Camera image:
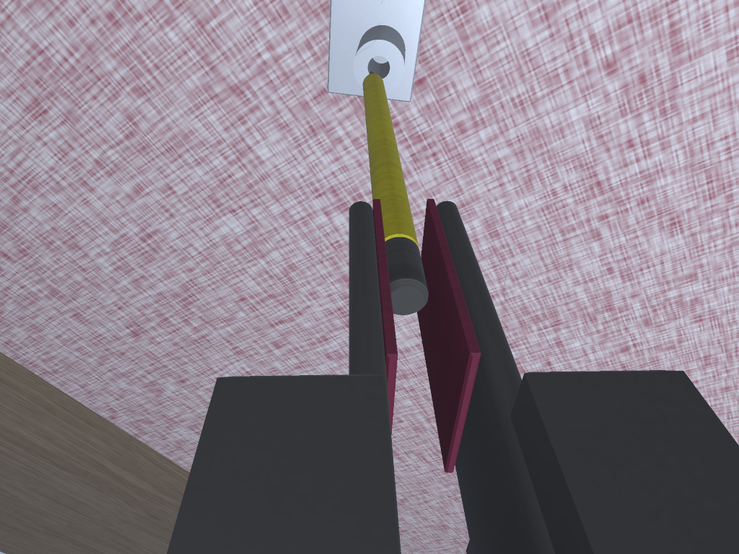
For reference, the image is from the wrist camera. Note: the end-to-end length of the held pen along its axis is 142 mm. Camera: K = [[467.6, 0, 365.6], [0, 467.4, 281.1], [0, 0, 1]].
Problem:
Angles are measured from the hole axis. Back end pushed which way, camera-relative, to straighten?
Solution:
Away from the camera.
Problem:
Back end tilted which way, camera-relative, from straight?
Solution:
Toward the camera.
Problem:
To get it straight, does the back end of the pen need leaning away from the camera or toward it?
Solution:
Away from the camera
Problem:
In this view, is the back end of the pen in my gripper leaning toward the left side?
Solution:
No
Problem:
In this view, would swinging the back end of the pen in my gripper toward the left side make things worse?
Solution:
No
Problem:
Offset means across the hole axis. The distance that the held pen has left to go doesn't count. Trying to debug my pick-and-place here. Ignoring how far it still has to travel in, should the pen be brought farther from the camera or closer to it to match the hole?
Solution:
Closer
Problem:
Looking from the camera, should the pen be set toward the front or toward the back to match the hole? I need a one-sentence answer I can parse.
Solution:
It should be set toward the front.
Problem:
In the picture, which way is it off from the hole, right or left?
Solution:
left
